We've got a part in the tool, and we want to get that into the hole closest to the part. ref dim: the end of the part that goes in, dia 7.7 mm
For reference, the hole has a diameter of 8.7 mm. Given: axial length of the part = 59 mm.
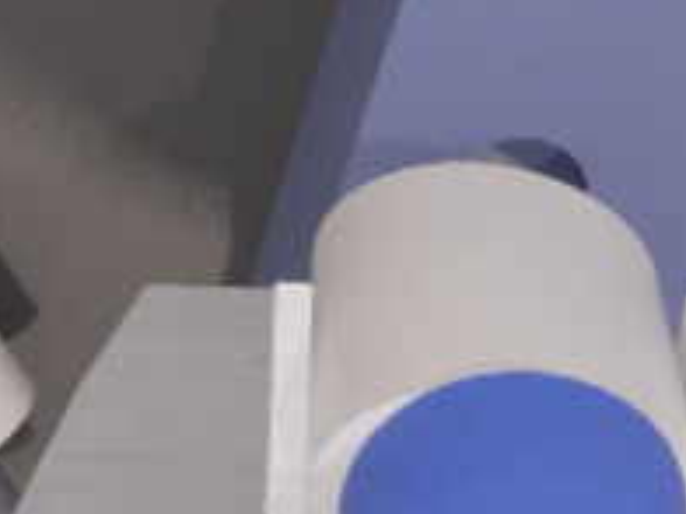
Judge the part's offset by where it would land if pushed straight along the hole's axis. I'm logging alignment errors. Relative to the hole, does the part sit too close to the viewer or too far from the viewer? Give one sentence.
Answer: It sits too close to the viewer.
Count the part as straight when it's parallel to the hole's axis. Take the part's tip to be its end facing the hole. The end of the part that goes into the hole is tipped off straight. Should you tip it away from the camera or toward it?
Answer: toward
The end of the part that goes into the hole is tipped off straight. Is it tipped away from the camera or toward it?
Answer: away
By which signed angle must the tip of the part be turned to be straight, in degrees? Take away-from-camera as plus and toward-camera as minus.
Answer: -2.6°
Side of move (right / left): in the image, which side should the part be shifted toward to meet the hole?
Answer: Right
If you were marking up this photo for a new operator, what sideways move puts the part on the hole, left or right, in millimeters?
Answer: Right, 3 mm
